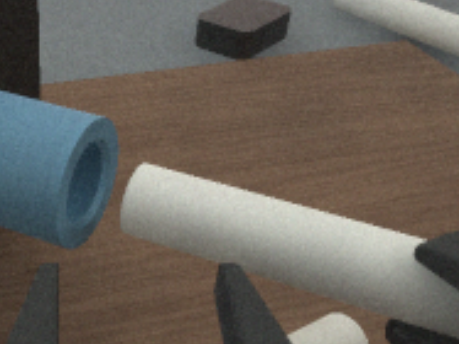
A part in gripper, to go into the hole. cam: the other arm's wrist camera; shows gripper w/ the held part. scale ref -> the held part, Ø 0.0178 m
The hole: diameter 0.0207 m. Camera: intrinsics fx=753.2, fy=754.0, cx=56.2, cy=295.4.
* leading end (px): (135, 198)
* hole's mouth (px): (89, 184)
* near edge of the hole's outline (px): (73, 180)
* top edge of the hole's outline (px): (100, 144)
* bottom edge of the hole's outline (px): (77, 224)
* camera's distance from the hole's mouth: 19.2 cm
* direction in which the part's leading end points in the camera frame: [-0.87, -0.32, 0.37]
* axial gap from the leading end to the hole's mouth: 0.0129 m
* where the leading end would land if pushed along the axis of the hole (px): (89, 184)
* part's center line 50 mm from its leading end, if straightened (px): (342, 259)
